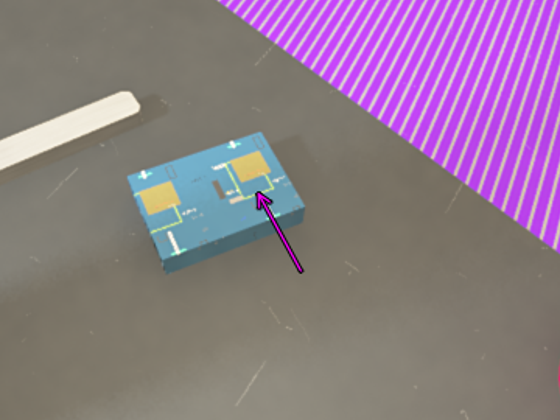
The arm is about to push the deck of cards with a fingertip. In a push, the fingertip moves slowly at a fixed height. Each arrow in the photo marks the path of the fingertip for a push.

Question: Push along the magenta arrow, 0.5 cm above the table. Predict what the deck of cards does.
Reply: It slides, and turns counterclockwise by about 25° (seen from above).
